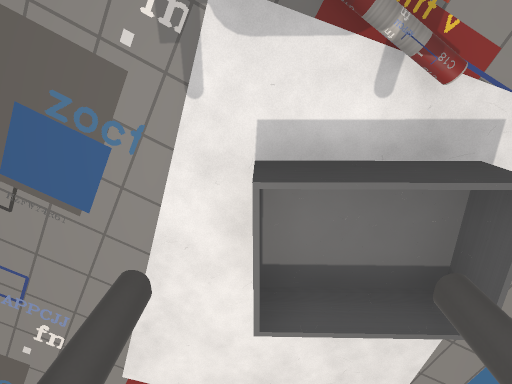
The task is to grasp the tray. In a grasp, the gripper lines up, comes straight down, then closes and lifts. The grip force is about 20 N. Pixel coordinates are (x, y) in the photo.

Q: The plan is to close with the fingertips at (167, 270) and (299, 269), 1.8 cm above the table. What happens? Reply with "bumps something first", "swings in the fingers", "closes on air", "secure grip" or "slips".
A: secure grip
